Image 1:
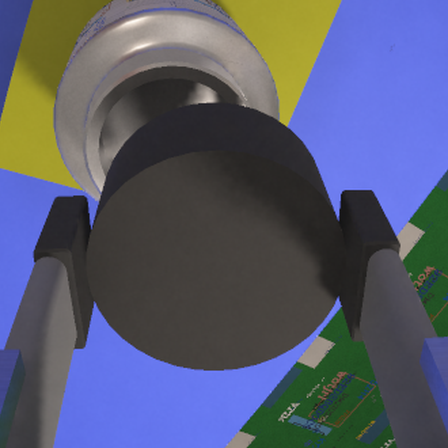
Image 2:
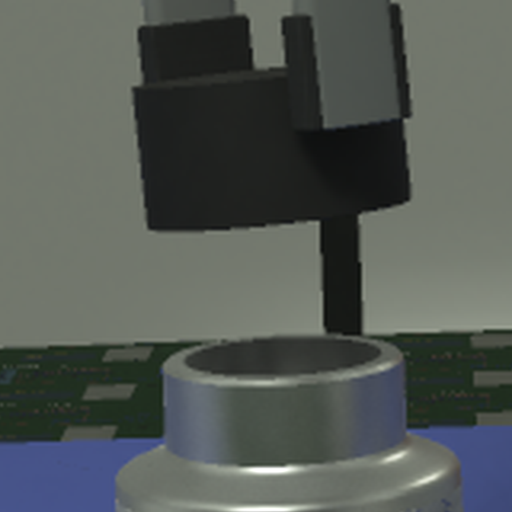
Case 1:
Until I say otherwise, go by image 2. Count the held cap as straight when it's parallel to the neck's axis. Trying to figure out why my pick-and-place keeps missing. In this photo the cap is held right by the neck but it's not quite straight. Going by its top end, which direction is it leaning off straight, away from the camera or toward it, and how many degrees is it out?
Away from the camera, 4°

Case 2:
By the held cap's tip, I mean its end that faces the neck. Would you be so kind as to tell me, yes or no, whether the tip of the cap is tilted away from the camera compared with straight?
No

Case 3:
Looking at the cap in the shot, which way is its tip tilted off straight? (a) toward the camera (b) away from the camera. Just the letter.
a

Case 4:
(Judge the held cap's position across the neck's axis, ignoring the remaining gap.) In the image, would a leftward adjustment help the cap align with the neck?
Yes

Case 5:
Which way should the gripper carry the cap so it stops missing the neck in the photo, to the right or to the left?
It should carry it to the left.

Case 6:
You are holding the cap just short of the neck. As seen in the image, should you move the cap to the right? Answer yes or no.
No

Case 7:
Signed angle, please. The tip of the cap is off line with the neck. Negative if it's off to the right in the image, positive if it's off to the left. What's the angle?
-4°

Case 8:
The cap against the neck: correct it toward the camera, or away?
away

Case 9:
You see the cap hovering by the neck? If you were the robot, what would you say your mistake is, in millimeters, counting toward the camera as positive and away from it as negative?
+10 mm

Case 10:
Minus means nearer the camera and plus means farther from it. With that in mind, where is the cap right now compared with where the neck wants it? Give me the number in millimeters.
-10 mm
